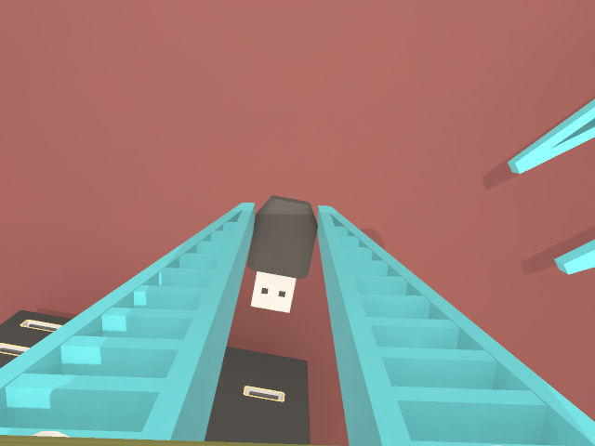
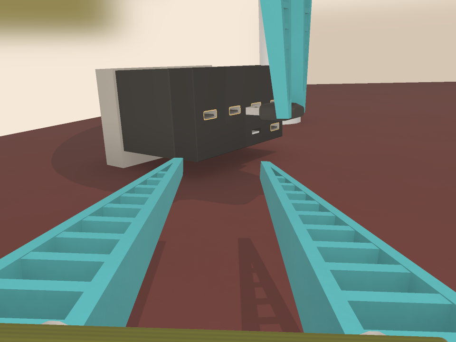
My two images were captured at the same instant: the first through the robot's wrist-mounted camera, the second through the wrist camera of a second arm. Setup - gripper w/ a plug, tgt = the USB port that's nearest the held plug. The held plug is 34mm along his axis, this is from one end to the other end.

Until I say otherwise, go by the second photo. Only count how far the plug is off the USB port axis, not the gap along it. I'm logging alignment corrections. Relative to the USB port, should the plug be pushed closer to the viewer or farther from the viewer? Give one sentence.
It should be pushed closer to the viewer.
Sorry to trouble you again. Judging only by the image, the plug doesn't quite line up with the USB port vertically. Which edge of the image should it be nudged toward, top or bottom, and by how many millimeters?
Bottom, 4.5 mm
